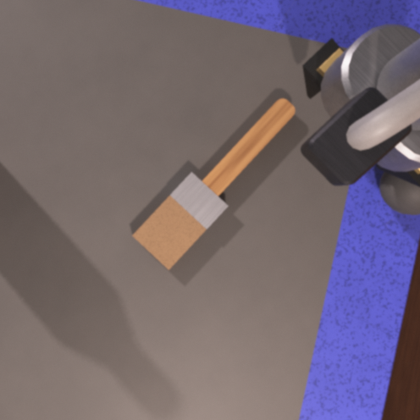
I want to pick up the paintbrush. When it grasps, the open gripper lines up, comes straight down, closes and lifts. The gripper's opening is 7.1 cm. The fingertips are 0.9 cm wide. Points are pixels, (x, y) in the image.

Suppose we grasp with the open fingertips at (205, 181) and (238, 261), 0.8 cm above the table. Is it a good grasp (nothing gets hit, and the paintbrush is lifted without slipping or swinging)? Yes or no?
No
